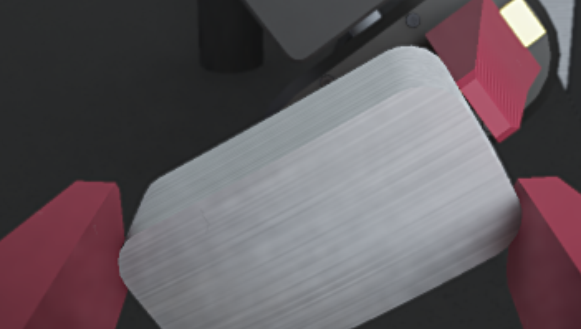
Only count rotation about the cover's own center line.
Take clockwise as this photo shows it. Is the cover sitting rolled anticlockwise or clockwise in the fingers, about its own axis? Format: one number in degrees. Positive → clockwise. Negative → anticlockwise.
-31
